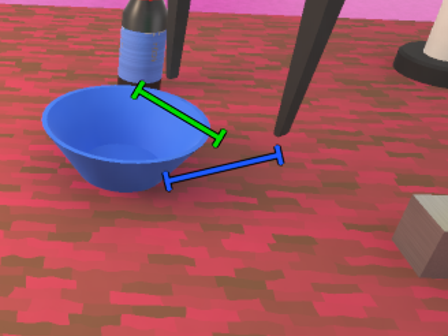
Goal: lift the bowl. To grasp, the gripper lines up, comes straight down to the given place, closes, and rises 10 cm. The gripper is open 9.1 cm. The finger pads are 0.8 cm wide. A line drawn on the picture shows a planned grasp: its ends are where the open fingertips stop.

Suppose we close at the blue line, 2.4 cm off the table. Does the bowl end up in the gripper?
No
